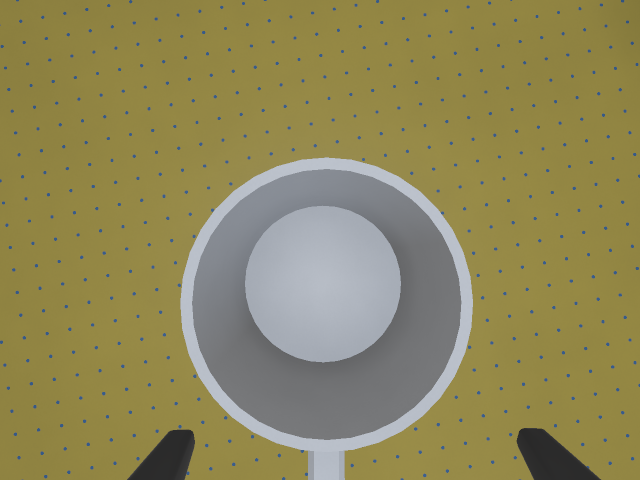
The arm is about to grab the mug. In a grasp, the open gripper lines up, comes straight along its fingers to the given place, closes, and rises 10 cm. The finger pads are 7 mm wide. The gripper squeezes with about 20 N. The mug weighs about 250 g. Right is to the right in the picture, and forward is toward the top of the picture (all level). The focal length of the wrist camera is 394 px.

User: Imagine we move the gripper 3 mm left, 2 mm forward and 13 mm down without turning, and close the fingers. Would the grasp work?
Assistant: No
